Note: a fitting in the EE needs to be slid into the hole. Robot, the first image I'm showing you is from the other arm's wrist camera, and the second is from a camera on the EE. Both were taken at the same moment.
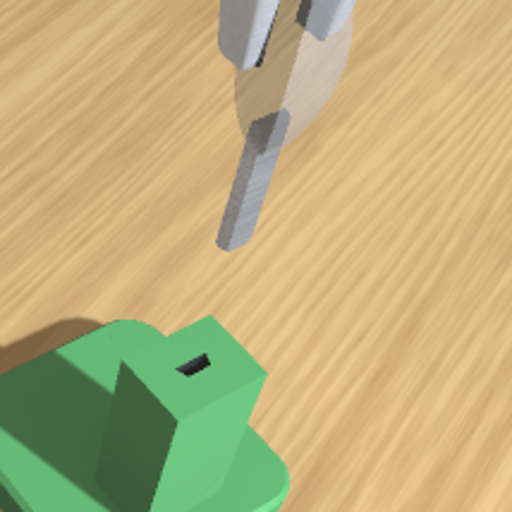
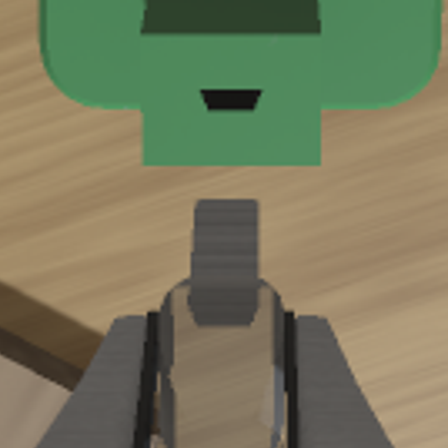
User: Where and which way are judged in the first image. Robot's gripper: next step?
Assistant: It's lined up and straight, so slide it straight in.
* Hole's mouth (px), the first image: (195, 365)
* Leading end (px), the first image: (233, 244)
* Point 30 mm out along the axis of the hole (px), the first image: (249, 193)
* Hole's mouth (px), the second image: (231, 100)
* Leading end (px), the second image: (227, 206)
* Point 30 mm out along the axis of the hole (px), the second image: (225, 250)
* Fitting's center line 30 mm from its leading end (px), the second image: (220, 407)
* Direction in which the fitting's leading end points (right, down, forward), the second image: [0.00, -0.19, 0.98]
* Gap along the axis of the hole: 2.22 cm
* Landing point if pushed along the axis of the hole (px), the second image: (231, 100)
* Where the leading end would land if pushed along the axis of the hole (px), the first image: (195, 365)
